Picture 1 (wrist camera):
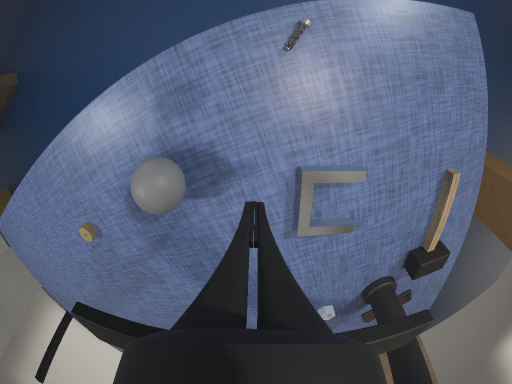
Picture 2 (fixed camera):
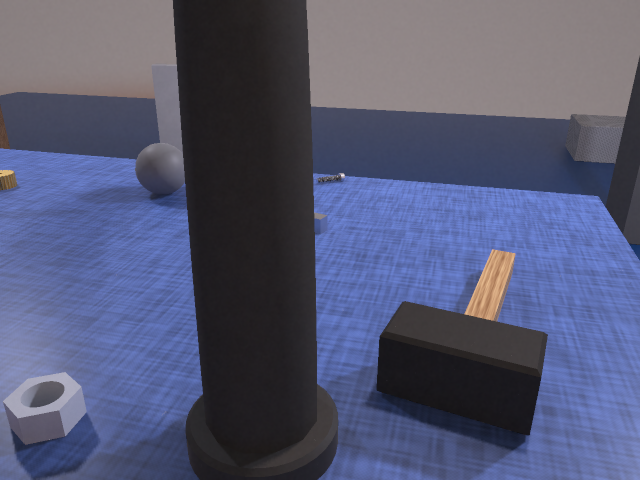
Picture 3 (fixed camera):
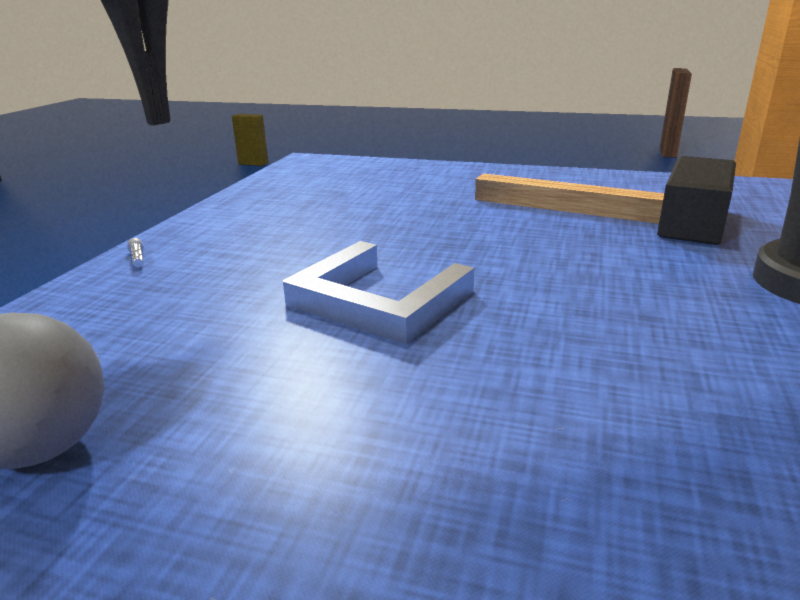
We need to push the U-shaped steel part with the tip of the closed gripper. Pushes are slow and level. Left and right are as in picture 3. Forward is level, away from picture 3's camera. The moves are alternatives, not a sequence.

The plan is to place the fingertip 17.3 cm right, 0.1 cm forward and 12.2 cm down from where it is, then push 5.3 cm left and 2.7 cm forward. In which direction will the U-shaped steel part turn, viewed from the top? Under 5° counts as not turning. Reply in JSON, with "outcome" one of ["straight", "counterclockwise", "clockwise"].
{"outcome": "straight"}

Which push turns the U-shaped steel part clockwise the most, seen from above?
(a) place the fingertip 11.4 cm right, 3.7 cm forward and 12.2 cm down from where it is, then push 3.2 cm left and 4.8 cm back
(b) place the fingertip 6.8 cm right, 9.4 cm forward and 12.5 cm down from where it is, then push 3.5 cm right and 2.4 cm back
(b)

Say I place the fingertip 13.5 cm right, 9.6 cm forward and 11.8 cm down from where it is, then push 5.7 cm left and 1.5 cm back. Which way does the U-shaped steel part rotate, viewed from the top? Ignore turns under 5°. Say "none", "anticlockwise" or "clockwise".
anticlockwise

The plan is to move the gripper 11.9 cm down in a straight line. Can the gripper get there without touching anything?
Yes

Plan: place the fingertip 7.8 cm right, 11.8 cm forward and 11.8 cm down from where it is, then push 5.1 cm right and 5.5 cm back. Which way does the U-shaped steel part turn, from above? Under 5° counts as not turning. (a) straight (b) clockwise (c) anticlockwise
b

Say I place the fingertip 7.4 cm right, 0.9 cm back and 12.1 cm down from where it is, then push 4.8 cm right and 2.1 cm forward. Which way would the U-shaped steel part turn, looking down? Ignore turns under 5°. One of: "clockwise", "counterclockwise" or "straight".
counterclockwise

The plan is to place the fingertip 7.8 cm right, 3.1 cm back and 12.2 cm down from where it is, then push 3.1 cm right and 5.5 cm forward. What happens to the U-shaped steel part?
It slides along with almost no turn.

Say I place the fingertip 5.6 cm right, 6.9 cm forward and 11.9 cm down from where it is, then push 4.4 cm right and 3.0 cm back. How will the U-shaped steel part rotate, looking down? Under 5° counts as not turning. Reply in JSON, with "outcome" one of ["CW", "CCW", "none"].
{"outcome": "none"}

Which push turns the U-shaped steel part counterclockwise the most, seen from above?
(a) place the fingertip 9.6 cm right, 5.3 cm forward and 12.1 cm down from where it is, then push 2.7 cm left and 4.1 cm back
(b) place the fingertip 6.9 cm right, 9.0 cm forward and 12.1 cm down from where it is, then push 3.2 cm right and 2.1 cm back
(a)

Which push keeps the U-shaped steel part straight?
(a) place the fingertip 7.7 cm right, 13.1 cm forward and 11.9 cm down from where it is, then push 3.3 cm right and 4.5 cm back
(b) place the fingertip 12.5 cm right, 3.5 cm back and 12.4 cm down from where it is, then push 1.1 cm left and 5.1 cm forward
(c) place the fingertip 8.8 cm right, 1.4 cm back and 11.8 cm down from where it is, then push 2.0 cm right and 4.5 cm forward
(c)
